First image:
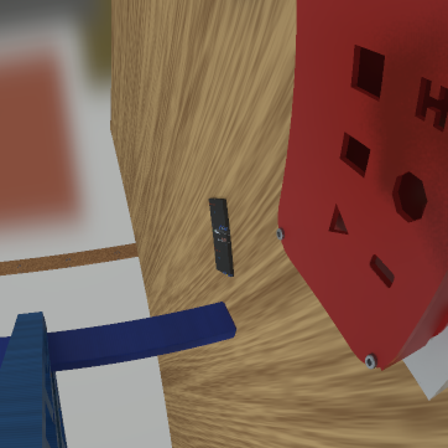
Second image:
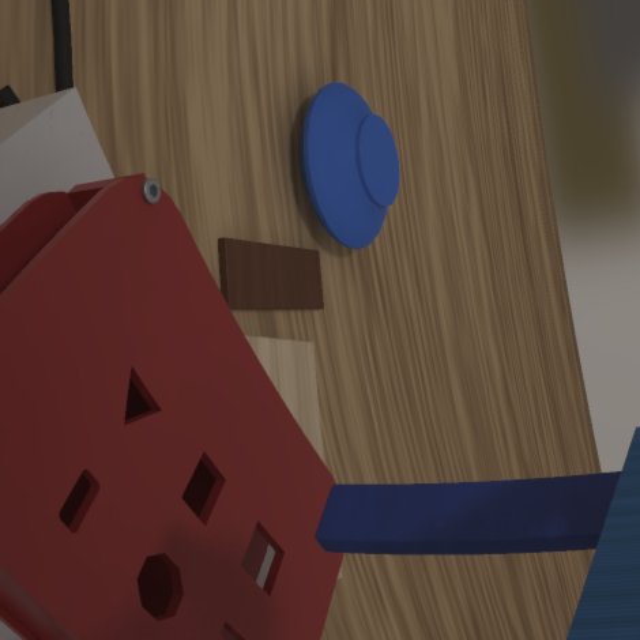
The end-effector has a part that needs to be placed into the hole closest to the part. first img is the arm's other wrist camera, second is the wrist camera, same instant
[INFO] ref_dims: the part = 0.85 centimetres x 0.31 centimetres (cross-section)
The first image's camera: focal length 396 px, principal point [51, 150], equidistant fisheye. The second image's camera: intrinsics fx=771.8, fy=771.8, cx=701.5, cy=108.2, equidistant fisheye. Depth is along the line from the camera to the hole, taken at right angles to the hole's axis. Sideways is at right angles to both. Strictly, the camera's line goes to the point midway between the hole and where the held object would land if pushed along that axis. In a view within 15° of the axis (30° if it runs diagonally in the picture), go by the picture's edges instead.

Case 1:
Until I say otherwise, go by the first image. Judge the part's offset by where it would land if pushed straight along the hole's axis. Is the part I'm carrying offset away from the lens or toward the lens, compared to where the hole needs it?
It's offset away from the lens.
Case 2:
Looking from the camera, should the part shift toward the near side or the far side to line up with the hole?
Near side
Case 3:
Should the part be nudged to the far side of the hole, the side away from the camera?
No
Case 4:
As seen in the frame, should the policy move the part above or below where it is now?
Below
